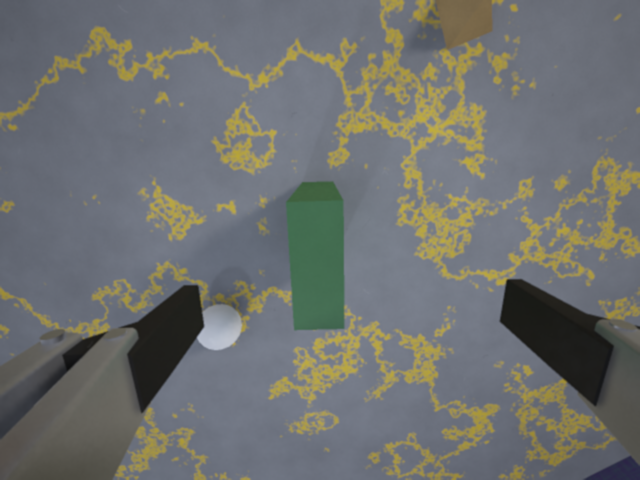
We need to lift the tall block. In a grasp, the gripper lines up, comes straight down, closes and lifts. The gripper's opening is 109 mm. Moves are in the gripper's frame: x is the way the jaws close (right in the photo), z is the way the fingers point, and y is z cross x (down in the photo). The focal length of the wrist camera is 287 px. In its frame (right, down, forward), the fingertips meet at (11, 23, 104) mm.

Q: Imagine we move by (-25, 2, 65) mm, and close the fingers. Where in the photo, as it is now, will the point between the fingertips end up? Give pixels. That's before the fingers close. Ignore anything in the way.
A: (296, 253)

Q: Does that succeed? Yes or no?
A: Yes

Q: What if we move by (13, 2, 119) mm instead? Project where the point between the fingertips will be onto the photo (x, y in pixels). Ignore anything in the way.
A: (352, 230)

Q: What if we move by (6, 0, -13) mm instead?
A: (373, 323)

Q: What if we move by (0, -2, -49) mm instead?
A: (376, 412)

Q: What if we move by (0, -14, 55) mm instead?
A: (341, 230)
